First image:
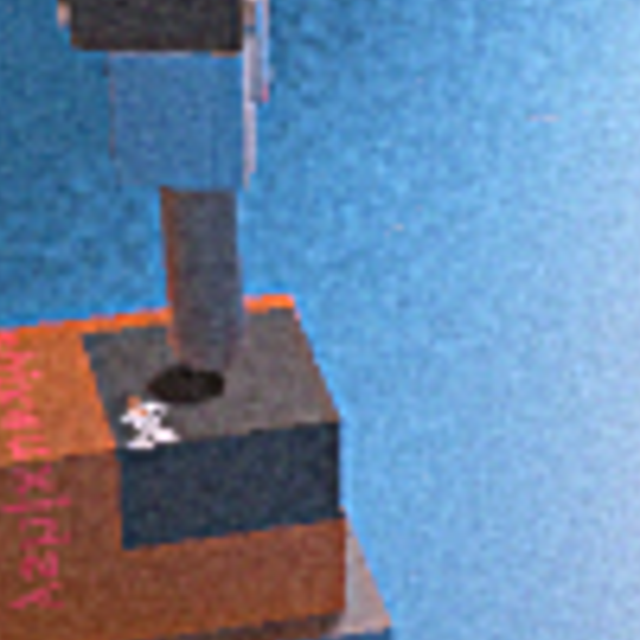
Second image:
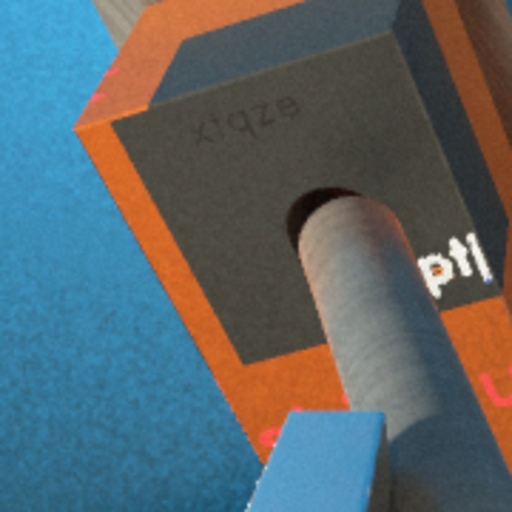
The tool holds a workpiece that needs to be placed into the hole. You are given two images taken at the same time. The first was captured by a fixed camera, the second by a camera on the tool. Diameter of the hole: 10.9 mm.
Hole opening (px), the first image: (186, 383)
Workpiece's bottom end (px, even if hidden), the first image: (209, 345)
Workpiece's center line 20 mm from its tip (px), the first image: (202, 250)
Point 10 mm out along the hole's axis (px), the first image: (183, 324)
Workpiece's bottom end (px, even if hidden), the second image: (350, 240)
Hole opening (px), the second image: (337, 234)
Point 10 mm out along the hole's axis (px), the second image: (324, 282)
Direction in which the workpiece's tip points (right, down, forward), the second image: [-0.30, -0.57, 0.76]
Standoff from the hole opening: 8.5 mm
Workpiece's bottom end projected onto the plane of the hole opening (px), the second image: (360, 201)
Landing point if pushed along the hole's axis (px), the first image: (211, 395)
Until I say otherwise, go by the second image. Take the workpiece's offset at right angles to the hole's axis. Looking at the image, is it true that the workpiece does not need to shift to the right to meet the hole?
Yes
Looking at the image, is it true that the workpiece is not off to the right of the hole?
No
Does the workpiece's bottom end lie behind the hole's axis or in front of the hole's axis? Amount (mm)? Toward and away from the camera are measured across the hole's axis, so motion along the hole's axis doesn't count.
In front, 4.7 mm
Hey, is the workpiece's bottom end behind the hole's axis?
No
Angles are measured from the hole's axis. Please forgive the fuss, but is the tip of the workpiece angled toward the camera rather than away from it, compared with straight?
No
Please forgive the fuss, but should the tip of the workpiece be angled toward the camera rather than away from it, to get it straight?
Yes
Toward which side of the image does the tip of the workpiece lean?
Left
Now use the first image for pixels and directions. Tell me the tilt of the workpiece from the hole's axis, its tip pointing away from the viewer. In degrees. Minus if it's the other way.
17
